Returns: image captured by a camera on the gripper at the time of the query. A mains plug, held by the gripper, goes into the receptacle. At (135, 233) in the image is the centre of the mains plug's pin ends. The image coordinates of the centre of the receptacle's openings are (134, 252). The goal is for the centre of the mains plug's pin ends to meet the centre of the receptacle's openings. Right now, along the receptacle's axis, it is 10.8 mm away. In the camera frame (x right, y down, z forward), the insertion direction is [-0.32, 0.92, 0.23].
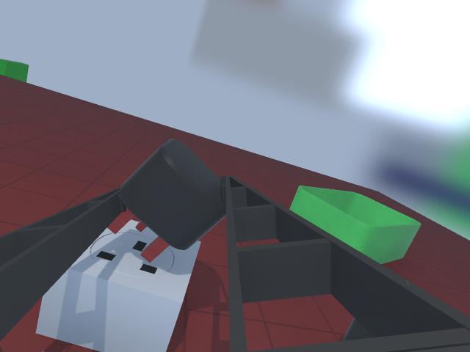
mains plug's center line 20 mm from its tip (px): (161, 209)
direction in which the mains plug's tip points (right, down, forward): [-0.73, 0.66, 0.19]
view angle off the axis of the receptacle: 57°
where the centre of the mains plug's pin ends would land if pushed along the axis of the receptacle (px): (130, 251)
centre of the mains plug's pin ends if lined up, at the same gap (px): (139, 235)
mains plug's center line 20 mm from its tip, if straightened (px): (144, 199)

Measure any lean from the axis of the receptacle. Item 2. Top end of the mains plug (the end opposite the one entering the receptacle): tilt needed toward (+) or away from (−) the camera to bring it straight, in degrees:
-8°

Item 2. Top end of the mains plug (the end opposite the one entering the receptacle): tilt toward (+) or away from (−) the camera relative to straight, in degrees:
8°

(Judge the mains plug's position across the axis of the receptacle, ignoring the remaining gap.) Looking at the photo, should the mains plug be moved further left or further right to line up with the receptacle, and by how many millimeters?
Further right, 2.3 mm

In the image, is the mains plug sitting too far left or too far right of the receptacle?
Left

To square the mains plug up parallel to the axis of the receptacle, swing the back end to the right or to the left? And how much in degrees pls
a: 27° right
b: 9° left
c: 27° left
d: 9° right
c

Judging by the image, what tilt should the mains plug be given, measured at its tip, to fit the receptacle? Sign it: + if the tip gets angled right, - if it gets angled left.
27°
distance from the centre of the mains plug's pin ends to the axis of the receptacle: 2.5 mm
